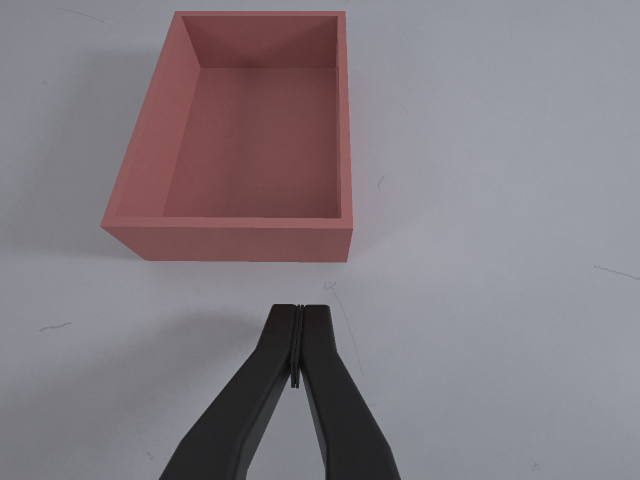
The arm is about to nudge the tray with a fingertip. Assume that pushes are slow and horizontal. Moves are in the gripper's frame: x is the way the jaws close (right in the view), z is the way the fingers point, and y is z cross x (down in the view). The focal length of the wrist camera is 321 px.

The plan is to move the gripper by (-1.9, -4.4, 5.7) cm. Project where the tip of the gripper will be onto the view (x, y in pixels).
(265, 157)

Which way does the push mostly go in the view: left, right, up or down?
up

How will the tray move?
It slides along with almost no turn.

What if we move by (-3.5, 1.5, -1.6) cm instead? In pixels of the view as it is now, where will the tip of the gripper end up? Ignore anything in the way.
(195, 380)
